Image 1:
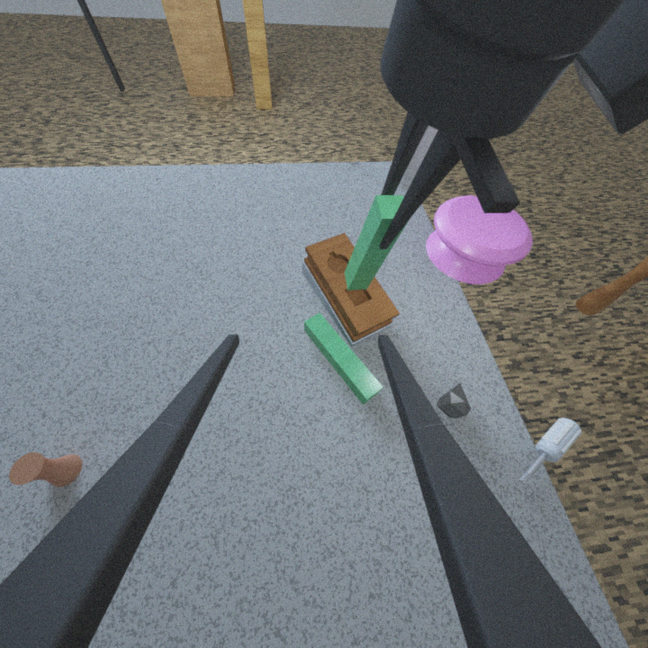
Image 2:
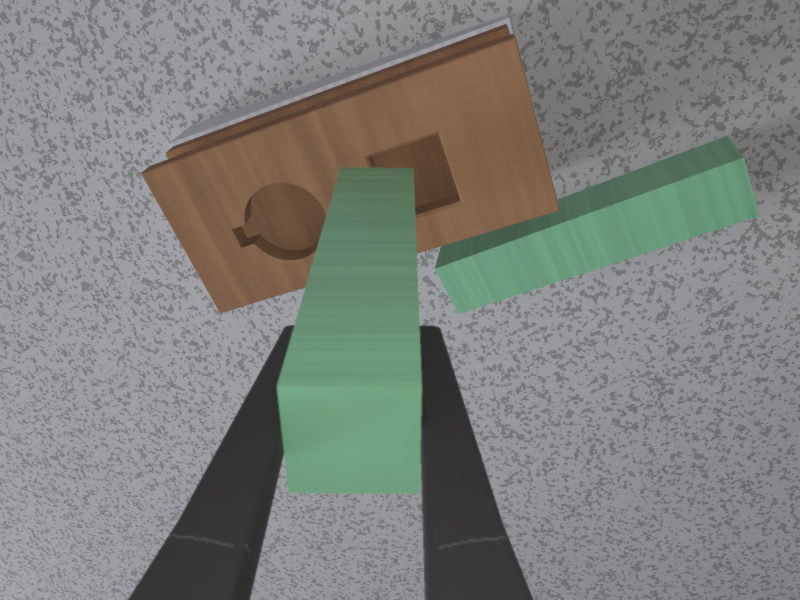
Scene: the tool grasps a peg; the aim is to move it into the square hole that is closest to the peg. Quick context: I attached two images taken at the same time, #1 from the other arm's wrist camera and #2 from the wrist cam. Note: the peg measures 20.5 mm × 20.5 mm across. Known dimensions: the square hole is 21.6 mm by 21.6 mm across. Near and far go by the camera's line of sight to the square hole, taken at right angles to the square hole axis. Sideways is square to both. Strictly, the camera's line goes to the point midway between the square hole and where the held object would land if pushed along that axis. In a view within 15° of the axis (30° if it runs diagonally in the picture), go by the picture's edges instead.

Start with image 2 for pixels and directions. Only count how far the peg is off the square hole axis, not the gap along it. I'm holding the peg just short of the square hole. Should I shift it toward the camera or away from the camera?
I should shift it toward the camera.
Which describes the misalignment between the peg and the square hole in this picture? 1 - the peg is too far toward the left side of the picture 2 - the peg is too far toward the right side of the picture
1
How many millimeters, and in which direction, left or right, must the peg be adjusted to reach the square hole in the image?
10 mm, right
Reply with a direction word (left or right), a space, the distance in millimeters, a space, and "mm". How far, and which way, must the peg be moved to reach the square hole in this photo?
right 10 mm
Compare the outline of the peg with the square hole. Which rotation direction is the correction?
Counterclockwise
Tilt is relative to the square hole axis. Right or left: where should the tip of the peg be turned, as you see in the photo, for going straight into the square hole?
right
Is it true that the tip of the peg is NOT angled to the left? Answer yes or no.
no
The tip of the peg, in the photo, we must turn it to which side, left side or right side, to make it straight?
right
